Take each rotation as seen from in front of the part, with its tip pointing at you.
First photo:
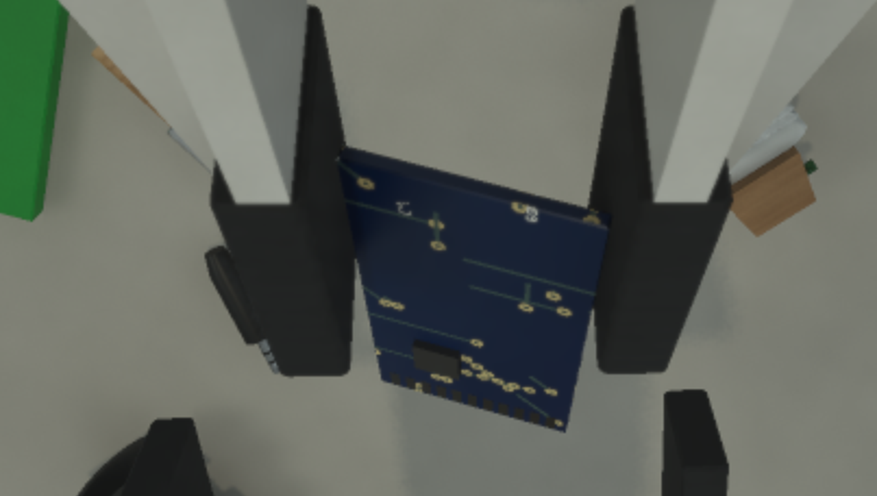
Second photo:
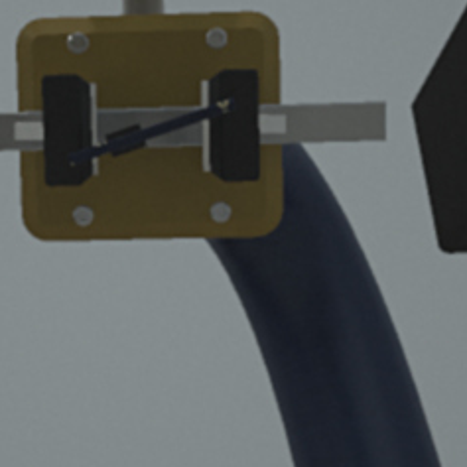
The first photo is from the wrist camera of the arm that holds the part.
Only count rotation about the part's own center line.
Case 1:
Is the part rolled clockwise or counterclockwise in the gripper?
counterclockwise

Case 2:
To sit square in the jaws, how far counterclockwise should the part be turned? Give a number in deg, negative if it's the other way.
-17
